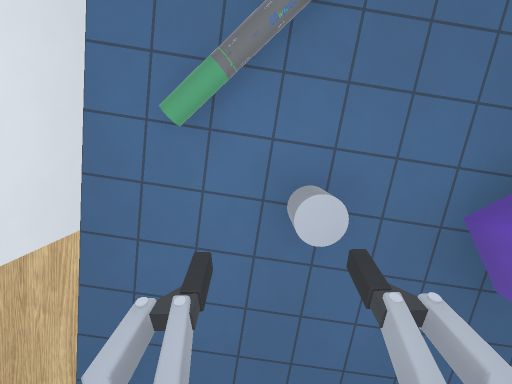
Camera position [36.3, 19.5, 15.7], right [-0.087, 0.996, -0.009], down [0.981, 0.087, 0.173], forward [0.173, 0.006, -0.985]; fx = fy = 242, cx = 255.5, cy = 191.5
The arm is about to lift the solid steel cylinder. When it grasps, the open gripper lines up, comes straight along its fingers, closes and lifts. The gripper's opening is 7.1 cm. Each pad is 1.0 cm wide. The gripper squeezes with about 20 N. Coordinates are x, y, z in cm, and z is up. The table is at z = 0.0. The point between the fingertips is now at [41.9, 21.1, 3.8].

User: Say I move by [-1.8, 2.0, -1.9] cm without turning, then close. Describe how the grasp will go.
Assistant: It's held firmly, and lifts cleanly.

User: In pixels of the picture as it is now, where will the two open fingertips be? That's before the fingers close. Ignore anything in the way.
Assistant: [253, 221] and [374, 218]

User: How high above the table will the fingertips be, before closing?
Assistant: 1.9 cm
